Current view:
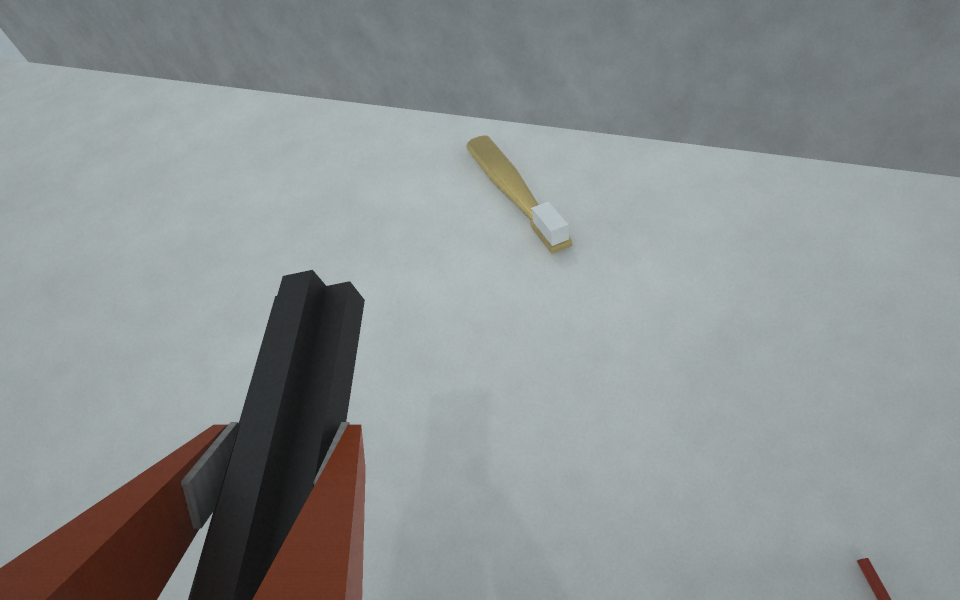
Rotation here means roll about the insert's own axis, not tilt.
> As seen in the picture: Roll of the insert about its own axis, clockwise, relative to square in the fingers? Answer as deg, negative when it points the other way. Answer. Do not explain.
-16
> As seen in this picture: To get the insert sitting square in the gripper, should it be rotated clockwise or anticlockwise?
Clockwise
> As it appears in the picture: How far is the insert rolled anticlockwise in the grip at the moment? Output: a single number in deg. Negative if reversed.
16
